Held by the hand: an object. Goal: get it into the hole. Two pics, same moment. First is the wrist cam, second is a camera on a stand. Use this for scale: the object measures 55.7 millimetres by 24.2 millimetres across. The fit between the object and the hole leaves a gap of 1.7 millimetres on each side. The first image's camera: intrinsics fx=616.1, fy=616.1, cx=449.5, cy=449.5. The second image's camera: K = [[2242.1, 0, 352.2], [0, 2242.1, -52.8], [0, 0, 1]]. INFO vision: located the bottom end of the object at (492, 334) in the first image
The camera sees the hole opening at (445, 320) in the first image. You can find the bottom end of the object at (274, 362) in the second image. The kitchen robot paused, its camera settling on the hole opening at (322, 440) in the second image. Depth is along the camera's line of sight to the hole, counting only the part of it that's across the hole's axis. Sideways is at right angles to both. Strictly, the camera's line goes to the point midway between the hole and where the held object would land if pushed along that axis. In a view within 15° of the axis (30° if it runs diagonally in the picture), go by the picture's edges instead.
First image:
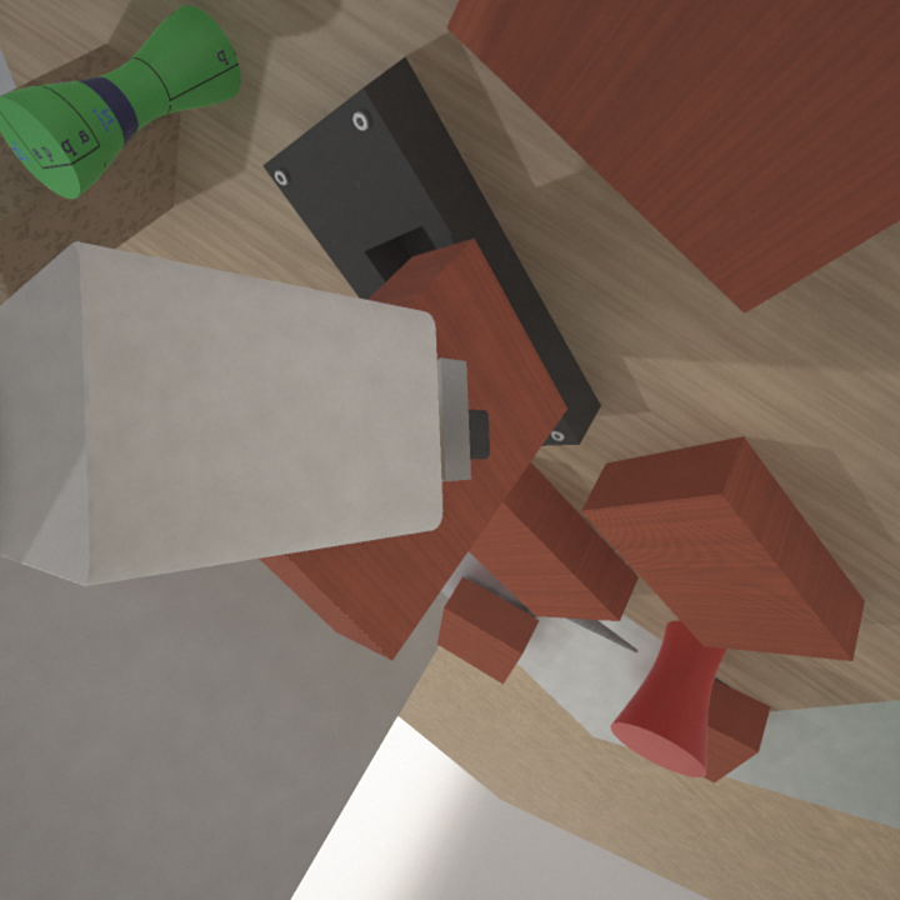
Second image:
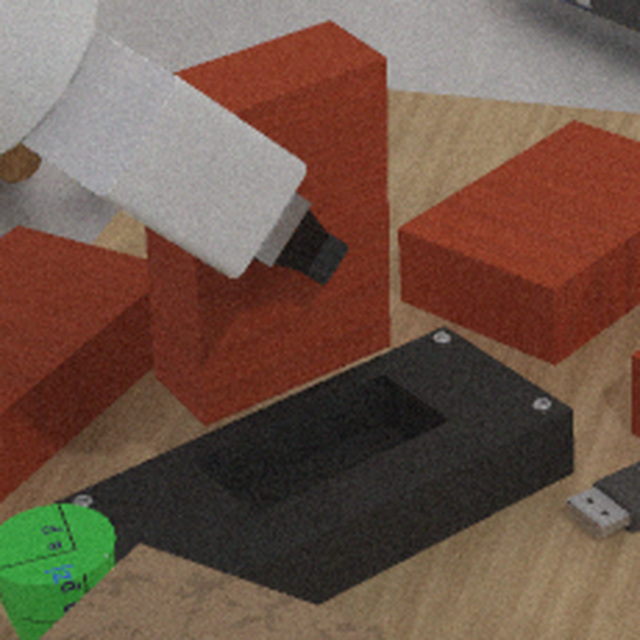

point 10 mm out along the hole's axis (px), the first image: (429, 340)
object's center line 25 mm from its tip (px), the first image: (442, 393)
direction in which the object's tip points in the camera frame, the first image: [0.55, -0.70, 0.45]
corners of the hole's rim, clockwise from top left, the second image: (191, 461), (383, 373), (450, 420), (255, 514)
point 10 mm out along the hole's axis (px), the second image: (320, 406)
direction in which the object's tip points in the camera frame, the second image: [0.02, 0.90, 0.44]
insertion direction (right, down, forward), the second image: [0.05, 0.92, 0.38]
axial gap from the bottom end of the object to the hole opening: 10 mm
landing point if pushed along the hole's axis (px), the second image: (276, 394)
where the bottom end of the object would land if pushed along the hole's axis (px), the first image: (507, 313)
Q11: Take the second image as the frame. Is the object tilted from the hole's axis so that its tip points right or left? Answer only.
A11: left
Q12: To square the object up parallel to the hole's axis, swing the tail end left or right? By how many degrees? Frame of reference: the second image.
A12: 2° left
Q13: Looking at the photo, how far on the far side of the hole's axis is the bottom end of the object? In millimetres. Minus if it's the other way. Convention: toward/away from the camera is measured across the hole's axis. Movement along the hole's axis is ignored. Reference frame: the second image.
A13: 22
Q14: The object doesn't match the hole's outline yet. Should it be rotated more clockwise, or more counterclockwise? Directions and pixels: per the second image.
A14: It should be rotated more counterclockwise.
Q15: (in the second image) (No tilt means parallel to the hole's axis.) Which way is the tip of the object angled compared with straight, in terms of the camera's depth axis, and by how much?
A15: Away from the camera, 4°
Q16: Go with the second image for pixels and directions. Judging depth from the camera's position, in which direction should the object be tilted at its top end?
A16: Away from the camera's position
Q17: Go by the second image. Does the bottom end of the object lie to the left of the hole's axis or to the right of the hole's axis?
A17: left
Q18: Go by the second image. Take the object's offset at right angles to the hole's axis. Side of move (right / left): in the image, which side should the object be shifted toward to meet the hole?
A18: Right
